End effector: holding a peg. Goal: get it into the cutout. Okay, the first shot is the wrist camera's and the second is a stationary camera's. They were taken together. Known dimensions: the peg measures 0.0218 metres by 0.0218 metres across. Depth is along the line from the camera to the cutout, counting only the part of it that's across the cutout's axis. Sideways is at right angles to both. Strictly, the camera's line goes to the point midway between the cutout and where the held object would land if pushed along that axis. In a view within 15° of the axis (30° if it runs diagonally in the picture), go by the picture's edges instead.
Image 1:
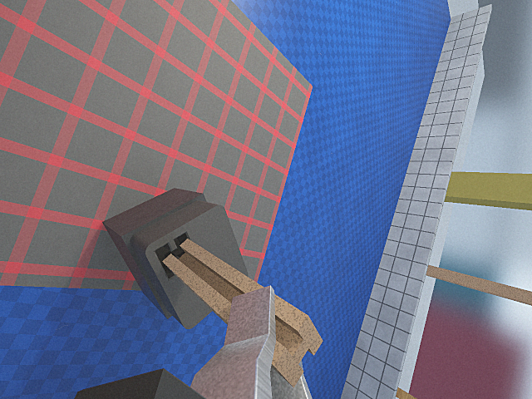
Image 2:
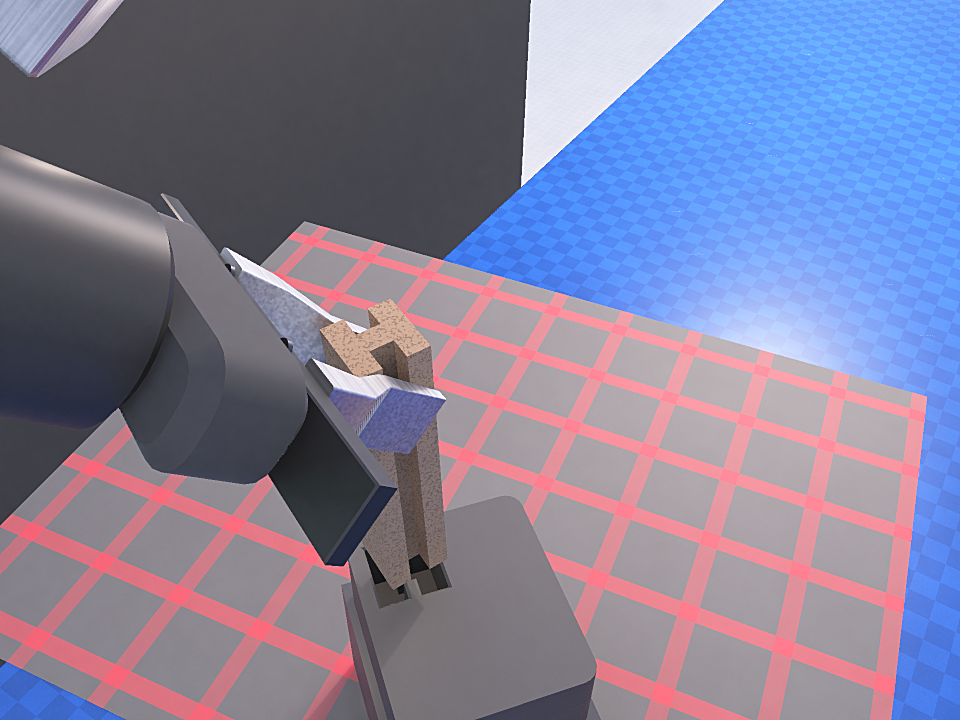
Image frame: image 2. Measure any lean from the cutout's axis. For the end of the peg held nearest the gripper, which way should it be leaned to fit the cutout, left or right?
right

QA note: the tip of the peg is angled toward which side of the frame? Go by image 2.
Right

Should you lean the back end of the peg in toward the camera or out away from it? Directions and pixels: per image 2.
away

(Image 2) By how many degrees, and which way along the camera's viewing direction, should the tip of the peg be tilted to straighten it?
3° toward the camera

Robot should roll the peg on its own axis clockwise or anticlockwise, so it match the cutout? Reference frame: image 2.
clockwise

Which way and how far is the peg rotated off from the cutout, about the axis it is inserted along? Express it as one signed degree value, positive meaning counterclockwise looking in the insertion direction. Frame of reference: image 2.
+14°

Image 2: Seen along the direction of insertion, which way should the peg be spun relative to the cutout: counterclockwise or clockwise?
It should be spun clockwise.
